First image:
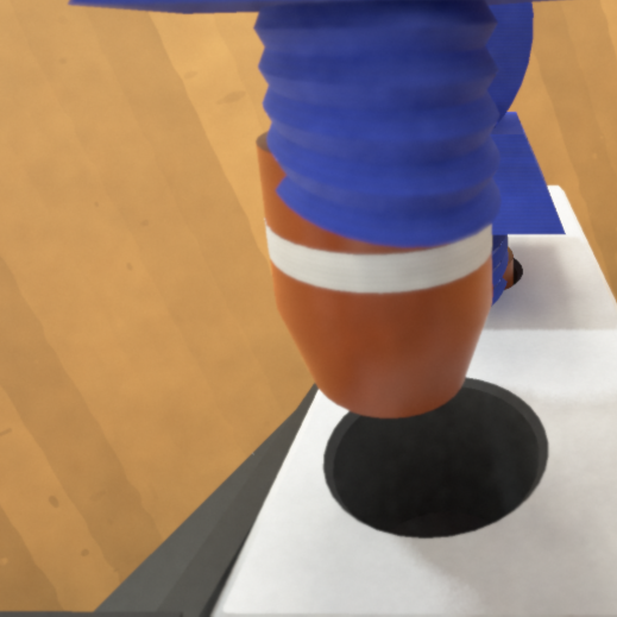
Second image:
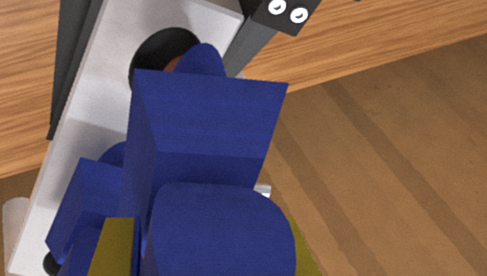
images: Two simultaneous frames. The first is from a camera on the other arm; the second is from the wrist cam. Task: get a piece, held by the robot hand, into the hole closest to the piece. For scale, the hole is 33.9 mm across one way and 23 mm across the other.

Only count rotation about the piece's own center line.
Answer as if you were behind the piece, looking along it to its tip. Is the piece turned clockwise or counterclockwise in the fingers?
clockwise
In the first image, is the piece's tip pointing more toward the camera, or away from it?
away
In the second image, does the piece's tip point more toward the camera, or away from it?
away
